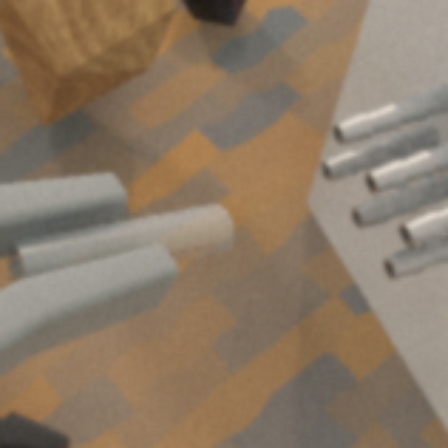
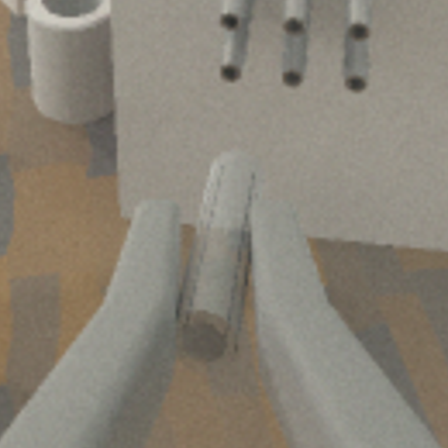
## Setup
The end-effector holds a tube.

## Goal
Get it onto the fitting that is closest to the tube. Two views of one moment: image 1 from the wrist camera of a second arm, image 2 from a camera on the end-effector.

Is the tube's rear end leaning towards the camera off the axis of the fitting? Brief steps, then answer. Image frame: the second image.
Leading end at (237, 174)
30 mm back along its center line: (209, 313)
If it were straight, that would be at (209, 367)
The difference has a component of 45.7 px towards the camera
At about 6.1 px/mm, that's 45.7 / 6.1 = 7.5 mm
Its rear end leans asin(7.5 / 30) = 14° that way, so its leading end points away from the camera
=> yes
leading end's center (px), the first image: (221, 228)
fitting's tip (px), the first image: (326, 171)
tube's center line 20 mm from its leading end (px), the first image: (108, 250)
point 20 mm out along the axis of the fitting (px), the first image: (216, 208)
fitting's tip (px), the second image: (230, 73)
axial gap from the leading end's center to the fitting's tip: 20.6 mm
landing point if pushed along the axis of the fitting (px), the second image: (251, 77)
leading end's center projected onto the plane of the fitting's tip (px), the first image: (335, 188)
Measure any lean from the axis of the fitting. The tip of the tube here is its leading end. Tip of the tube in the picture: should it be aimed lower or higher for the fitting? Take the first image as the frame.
higher
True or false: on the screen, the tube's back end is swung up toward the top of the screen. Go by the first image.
True
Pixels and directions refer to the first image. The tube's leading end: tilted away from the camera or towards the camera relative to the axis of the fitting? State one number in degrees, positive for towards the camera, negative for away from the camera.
-13
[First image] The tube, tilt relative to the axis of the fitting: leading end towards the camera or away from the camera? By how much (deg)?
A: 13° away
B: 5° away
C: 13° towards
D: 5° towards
A
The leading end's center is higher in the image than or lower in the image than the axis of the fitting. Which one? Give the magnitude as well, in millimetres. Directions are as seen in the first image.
3.1 mm lower
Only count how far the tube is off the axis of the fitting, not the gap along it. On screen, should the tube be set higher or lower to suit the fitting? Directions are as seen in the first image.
higher
